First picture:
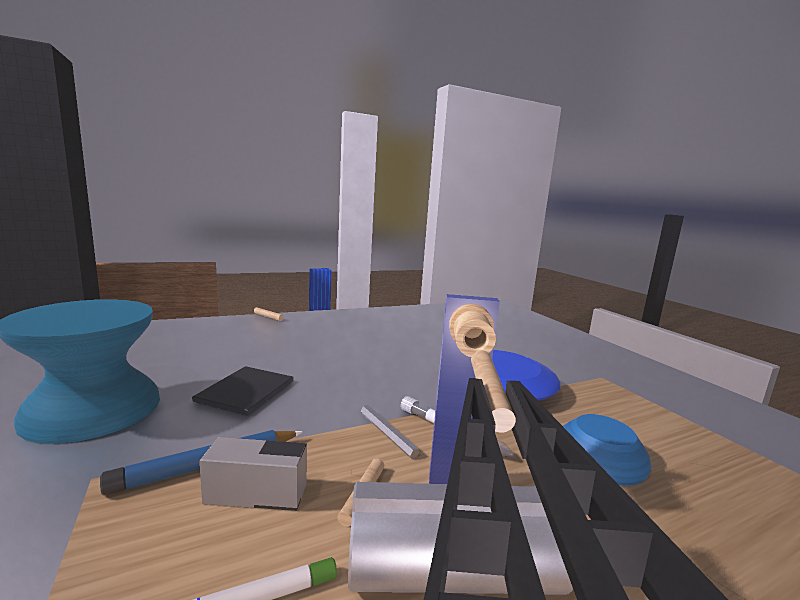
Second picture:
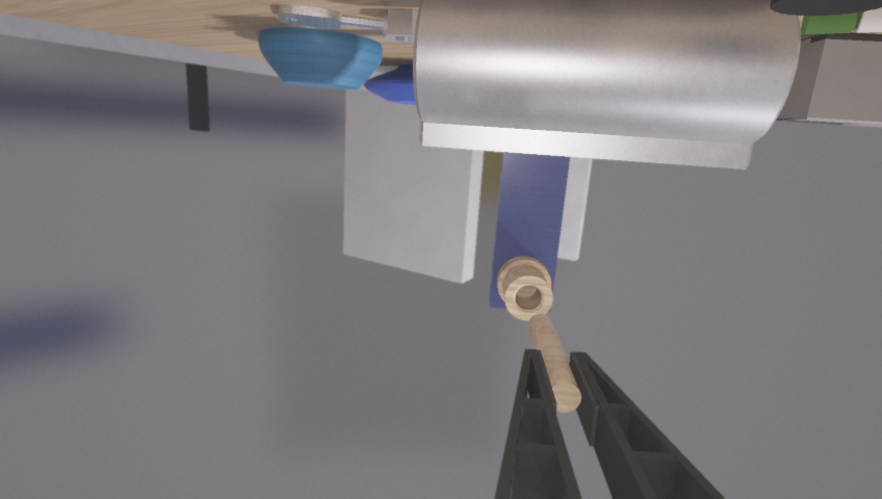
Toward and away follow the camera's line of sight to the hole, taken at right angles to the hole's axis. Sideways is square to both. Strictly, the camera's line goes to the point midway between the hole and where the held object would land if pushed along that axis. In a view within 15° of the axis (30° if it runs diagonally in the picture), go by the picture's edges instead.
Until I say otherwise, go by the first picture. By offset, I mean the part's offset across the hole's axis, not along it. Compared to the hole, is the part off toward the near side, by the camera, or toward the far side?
Toward the near side, 0.8 mm.

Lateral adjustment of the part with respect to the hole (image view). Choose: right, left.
Right

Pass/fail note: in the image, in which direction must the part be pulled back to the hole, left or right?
Right
